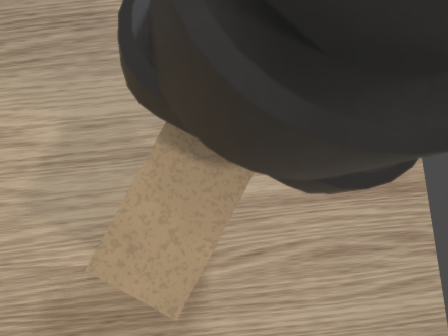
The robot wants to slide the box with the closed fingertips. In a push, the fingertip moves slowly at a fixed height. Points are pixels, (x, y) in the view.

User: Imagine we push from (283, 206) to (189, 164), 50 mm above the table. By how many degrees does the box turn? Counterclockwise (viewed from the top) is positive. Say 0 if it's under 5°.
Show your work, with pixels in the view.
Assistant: In the view, it goes mostly left.
The center of mass is at (164, 218).
The push's line passes above the center of mass.
Pushing left, above the center of mass, turns it counterclockwise.
Answer: 38
